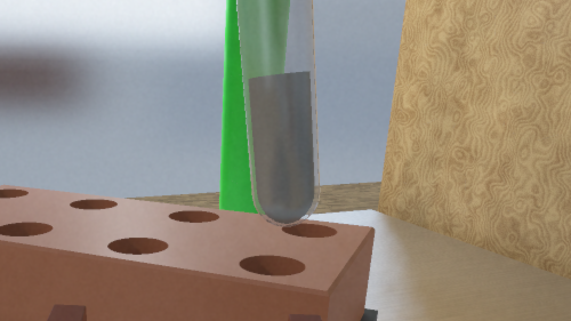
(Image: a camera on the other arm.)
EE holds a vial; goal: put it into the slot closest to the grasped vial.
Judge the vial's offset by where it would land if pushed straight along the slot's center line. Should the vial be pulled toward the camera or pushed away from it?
pushed

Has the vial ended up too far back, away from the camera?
No

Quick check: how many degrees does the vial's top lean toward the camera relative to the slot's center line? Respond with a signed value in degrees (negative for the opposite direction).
1

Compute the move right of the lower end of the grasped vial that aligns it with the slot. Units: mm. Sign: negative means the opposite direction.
-3

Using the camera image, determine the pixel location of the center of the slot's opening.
(272, 265)

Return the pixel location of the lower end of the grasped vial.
(287, 225)

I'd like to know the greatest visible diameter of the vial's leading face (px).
13

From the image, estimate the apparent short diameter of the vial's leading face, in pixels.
3

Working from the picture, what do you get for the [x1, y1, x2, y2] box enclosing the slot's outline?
[239, 255, 305, 275]

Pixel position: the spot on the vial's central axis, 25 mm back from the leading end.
(282, 128)

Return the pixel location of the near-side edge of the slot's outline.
(271, 275)

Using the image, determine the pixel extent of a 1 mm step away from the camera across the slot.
1.0

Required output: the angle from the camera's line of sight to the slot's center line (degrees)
72

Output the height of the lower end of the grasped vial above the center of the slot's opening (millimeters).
15

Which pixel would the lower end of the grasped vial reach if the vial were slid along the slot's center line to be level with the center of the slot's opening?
(283, 277)

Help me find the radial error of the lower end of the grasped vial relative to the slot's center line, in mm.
11
